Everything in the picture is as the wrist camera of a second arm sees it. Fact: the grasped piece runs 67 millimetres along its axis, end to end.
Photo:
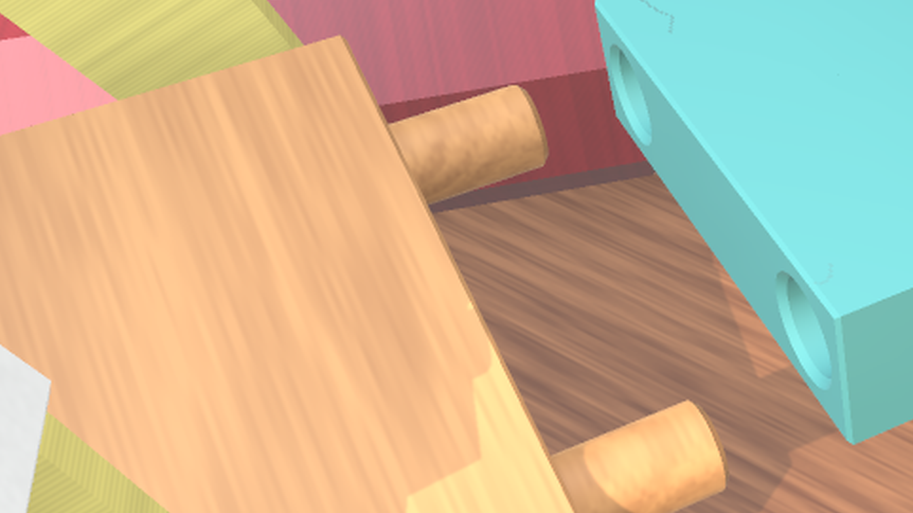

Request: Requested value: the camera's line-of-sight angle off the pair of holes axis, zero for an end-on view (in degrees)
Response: 76

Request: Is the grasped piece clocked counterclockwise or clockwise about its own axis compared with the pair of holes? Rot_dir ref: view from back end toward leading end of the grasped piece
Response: Clockwise

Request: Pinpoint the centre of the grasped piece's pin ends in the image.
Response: (616,273)

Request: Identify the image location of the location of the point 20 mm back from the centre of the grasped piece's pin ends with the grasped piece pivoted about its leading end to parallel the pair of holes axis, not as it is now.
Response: (401,353)

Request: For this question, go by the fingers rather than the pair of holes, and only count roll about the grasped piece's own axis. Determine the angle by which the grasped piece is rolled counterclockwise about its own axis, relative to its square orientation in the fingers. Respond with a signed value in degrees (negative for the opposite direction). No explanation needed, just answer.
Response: -14

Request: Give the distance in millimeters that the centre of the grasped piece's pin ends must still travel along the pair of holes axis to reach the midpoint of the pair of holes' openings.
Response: 10 mm

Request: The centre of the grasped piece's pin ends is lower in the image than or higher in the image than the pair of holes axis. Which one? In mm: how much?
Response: 3 mm lower

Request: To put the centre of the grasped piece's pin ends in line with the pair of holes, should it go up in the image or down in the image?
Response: Up

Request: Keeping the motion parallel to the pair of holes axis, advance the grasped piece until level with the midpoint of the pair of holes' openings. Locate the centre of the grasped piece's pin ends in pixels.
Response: (713,237)

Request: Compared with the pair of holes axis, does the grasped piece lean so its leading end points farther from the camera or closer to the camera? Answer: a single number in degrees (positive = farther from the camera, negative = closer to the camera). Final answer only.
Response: 2

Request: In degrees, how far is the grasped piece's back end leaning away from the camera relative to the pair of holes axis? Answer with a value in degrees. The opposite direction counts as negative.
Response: -2

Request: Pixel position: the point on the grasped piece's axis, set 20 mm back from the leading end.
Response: (401,352)

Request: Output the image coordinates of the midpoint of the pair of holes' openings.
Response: (709,202)

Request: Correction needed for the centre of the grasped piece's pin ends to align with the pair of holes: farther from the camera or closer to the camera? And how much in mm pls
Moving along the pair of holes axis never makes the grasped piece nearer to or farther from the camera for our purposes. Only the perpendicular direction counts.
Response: 3 mm closer

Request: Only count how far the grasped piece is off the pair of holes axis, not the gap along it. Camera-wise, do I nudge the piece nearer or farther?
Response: nearer
